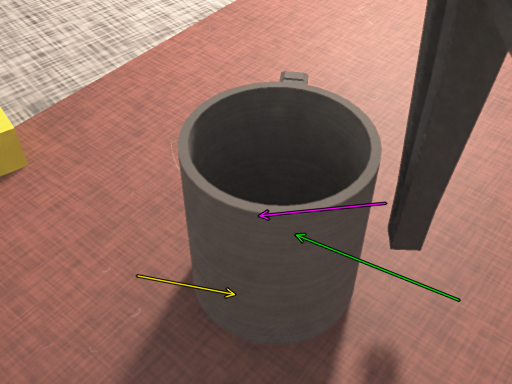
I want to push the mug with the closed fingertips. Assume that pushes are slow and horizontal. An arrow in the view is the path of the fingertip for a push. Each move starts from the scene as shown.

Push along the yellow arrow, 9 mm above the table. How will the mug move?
It slides, and turns counterclockwise by about 20° (seen from above).

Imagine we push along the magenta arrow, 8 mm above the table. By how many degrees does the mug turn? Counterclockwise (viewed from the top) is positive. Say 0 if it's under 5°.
30
